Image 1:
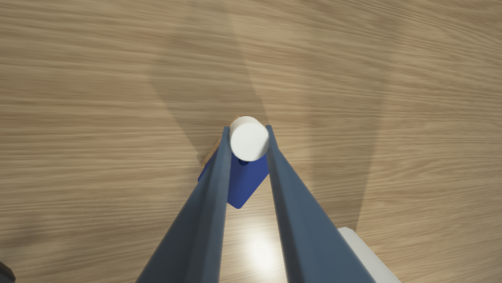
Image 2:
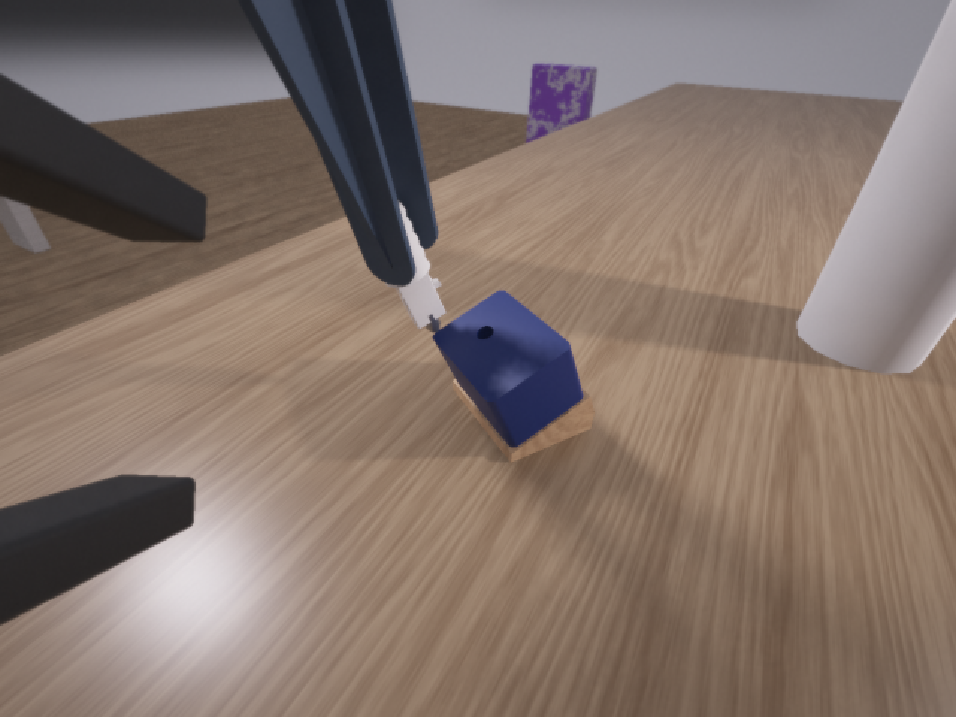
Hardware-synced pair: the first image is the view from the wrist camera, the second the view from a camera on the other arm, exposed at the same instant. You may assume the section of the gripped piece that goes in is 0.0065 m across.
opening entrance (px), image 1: x=243, y=160
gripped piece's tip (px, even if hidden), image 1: x=243, y=126
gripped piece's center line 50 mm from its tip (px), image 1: x=249, y=141
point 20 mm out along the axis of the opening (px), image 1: x=243, y=170
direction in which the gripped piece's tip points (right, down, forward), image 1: [-0.09, -0.18, 0.98]
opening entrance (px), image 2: x=484, y=332
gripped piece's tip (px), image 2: x=435, y=329
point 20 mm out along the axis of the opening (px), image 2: x=467, y=293
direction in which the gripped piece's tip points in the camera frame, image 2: [0.30, 0.70, 0.65]
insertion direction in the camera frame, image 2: [0.31, 0.64, 0.70]
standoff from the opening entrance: 0.0003 m
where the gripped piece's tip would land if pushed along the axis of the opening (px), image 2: x=435, y=330
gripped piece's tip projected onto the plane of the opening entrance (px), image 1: x=243, y=126
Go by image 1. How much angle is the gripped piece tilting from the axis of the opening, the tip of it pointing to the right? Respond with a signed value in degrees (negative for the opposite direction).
-4
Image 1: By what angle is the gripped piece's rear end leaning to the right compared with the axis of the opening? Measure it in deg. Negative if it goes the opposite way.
4
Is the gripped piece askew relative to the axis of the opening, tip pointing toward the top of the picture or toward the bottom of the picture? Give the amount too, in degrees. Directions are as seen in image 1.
down, 1°
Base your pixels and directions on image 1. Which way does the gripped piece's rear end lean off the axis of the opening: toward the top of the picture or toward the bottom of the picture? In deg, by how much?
up, 1°
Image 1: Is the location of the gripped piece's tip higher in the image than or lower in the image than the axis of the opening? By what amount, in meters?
higher, 0.0222 m
